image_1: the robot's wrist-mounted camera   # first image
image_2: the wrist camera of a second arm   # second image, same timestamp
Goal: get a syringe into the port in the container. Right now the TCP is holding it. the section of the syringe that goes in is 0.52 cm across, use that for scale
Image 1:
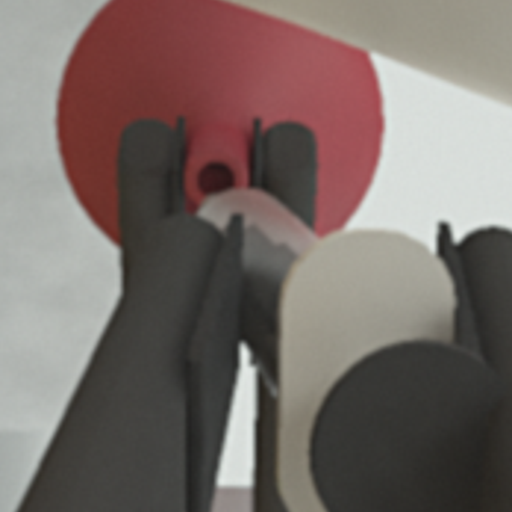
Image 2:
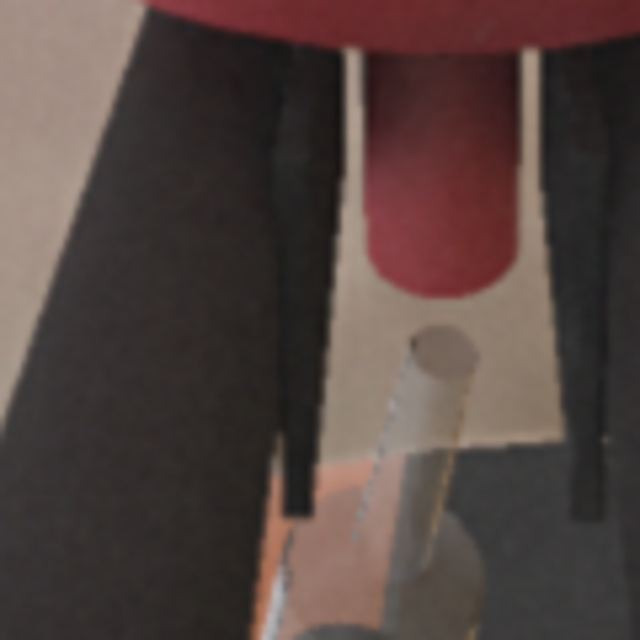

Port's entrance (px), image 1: (216, 180)
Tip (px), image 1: (214, 208)
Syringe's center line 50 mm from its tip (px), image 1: (284, 291)
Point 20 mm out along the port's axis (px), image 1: (213, 214)
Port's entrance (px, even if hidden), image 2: (442, 246)
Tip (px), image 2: (443, 352)
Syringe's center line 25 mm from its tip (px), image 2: (379, 589)
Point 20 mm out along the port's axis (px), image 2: (442, 469)
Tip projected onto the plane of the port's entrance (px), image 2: (443, 280)
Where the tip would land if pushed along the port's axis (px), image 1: (215, 198)

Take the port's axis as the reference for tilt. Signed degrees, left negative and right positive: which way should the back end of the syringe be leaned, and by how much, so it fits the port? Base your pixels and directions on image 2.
+10°

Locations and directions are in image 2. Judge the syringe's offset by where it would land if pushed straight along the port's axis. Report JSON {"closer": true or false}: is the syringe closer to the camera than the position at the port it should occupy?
{"closer": true}

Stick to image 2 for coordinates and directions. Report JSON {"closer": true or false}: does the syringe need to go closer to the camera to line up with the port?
{"closer": false}

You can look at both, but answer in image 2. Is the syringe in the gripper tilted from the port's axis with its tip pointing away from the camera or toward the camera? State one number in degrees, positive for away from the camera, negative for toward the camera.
-4

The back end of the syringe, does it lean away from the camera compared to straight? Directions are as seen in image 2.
Yes

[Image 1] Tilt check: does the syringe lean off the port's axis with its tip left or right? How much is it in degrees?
Left, 10°

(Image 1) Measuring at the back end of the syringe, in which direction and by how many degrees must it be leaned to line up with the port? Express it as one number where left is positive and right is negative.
+10°
